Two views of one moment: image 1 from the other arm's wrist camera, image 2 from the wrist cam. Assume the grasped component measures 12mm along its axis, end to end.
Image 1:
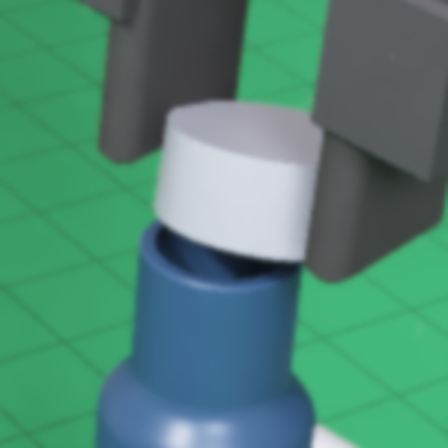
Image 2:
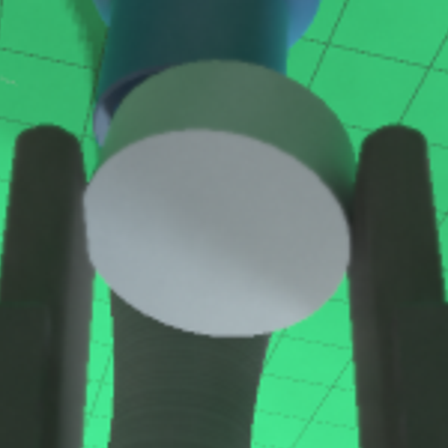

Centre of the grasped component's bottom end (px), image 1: (260, 224)
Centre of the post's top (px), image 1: (222, 245)
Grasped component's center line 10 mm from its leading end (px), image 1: (273, 148)
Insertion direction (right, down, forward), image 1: [-0.05, 0.89, 0.45]
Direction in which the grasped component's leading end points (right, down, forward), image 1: [-0.13, 0.96, 0.26]
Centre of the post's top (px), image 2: (187, 135)
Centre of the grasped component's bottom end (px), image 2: (230, 166)
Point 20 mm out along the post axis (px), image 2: (169, 285)
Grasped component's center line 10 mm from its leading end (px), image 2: (216, 227)
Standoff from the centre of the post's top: 5 mm
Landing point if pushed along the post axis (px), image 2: (233, 132)
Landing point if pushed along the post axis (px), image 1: (257, 258)

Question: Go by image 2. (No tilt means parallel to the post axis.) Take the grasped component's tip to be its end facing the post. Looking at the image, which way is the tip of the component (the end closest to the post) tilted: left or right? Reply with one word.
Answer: right

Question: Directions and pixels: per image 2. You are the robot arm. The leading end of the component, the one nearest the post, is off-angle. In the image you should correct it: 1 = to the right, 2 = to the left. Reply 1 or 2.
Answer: 2

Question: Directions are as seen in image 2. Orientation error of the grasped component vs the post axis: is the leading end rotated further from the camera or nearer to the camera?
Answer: Further

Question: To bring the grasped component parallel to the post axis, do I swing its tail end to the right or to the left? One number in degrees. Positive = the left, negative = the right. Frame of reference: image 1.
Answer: 4
